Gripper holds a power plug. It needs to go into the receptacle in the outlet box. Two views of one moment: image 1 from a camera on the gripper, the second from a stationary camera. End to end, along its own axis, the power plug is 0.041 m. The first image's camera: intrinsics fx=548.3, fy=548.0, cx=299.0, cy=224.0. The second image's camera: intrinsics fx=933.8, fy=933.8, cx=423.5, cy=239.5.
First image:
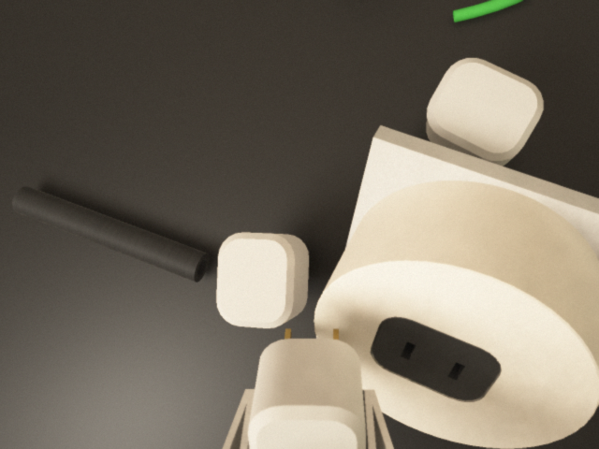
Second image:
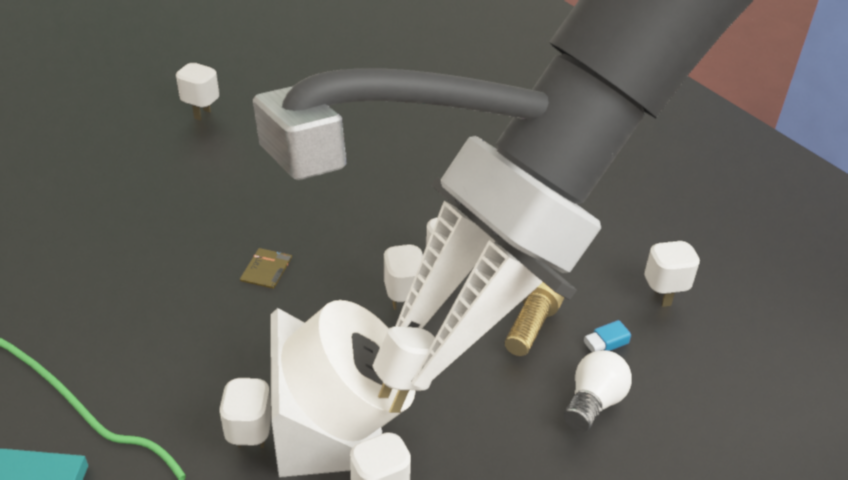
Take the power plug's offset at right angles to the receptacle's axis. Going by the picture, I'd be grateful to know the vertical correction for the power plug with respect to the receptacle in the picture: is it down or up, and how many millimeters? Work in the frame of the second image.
Up, 25.8 mm

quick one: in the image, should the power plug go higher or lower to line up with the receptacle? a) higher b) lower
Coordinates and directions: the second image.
a

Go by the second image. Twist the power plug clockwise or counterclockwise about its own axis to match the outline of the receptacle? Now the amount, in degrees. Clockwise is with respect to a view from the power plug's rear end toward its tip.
Clockwise, 13 deg

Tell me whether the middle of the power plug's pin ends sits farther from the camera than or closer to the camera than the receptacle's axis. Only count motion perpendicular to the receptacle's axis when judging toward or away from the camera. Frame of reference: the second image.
Closer

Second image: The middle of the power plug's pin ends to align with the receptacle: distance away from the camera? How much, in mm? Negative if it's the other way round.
+18.3

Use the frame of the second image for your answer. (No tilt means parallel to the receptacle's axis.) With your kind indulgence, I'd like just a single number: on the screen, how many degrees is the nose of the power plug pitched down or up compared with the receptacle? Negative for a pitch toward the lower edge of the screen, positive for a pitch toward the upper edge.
-26°
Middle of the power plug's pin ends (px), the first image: (312, 337)
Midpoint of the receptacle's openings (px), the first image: (431, 361)
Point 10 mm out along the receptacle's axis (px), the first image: (422, 393)
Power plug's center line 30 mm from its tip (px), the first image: (309, 422)
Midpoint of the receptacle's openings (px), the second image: (369, 358)
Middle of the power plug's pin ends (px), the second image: (388, 405)
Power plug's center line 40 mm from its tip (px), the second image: (416, 340)
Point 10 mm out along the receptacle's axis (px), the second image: (382, 348)
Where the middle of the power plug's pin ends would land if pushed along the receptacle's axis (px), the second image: (384, 408)
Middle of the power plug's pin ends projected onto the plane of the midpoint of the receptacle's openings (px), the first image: (317, 328)

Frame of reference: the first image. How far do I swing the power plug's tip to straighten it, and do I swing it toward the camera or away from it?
20°, toward the camera

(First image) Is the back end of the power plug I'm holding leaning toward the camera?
Yes.
